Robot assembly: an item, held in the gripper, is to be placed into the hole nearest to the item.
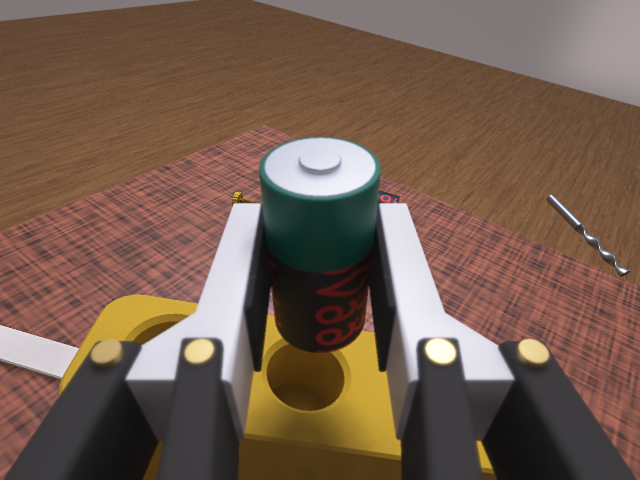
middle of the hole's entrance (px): [306, 370]
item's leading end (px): [320, 315]
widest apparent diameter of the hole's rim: 80 px
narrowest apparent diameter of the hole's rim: 67 px
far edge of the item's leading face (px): [328, 283]
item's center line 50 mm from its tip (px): [320, 164]
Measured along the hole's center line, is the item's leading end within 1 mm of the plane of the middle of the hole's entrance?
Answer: no
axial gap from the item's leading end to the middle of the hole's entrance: 30.9 mm
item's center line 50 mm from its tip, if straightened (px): [362, 163]
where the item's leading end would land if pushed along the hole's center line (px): [302, 377]
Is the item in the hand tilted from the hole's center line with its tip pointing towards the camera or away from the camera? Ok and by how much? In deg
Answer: away, 4°
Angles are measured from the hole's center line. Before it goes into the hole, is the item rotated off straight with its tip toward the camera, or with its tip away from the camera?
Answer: It's rotated with its tip away from the camera.
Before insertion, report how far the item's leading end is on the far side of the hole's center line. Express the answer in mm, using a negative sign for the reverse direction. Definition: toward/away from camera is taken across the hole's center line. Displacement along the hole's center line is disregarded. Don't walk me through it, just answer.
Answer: -3.1
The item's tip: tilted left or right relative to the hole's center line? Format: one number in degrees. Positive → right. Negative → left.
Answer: +10
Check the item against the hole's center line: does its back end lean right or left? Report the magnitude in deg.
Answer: left, 10°
